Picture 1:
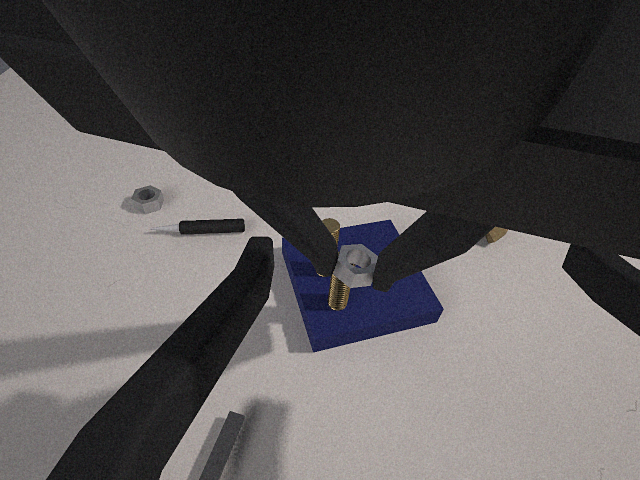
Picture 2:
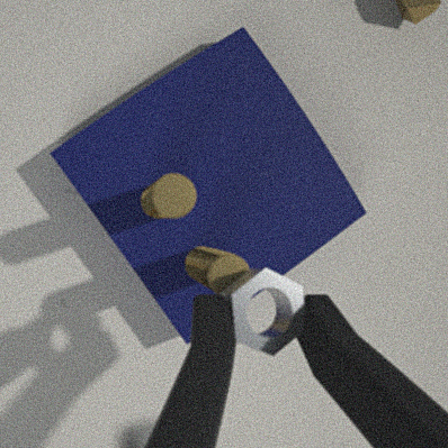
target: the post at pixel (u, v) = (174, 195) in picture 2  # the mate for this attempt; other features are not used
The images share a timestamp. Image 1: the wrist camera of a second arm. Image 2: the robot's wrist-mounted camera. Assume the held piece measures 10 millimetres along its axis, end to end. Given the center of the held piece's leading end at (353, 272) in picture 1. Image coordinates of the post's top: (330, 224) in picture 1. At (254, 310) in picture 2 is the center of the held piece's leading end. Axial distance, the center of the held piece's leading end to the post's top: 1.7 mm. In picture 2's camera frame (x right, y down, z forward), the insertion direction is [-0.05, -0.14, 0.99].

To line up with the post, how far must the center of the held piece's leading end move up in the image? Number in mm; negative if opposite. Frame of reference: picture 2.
29.9
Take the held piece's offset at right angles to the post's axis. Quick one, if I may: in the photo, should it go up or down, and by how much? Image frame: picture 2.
Up, 29.9 mm
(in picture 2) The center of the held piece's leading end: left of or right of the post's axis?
right
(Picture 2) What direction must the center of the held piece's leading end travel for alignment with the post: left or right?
left
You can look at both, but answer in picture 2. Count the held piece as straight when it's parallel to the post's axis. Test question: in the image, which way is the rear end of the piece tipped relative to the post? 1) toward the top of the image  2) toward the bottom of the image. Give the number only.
1
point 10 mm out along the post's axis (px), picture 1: (331, 211)
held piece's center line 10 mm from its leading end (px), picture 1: (358, 258)
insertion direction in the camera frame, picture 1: [-0.07, 0.69, 0.73]
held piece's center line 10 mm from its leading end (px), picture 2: (269, 312)
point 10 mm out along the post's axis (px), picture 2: (180, 193)
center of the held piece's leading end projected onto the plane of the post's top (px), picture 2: (252, 309)
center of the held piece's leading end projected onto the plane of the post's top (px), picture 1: (352, 274)
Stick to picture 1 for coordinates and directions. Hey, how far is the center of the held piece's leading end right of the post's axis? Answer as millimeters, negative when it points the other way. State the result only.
16.1
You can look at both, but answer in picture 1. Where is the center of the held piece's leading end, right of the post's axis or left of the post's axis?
right
